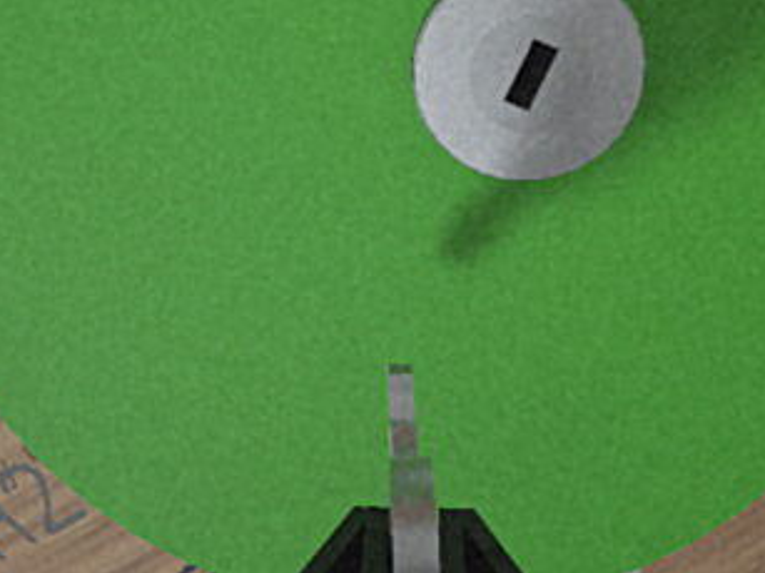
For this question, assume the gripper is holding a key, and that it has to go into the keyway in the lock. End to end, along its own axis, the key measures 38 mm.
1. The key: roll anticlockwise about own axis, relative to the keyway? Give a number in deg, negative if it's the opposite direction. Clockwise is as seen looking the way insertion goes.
+23
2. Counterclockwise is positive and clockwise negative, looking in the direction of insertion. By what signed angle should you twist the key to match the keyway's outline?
-23°
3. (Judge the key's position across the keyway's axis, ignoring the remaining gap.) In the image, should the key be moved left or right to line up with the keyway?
Right
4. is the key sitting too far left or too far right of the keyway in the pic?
too far left
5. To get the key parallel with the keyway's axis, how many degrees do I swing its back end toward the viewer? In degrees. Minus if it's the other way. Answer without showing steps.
+1
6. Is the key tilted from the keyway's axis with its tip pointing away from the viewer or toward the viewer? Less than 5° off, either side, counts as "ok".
ok
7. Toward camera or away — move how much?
27.8 mm toward the camera.
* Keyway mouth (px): [531, 75]
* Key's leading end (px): [398, 372]
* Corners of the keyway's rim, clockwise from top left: [533, 37], [559, 49], [528, 111], [502, 100]
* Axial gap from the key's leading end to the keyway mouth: 0.94 cm
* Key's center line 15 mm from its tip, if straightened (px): [398, 461]
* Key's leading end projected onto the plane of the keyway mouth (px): [399, 324]
